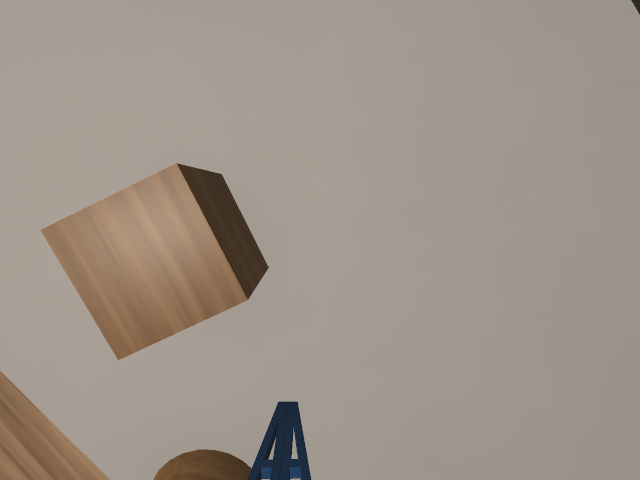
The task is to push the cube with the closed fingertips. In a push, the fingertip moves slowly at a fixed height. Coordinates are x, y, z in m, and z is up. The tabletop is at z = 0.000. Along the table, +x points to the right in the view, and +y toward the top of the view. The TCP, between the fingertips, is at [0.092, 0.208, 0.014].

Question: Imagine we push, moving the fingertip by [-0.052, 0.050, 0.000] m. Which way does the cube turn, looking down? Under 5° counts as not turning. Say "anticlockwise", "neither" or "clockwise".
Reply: clockwise

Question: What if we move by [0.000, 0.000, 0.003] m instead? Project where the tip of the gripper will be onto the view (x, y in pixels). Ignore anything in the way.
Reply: [287, 409]

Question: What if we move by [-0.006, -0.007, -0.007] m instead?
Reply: [277, 409]

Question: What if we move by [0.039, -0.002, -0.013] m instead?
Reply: [374, 390]

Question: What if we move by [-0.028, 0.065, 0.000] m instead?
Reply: [216, 255]

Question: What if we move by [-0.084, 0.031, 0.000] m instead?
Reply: [81, 339]
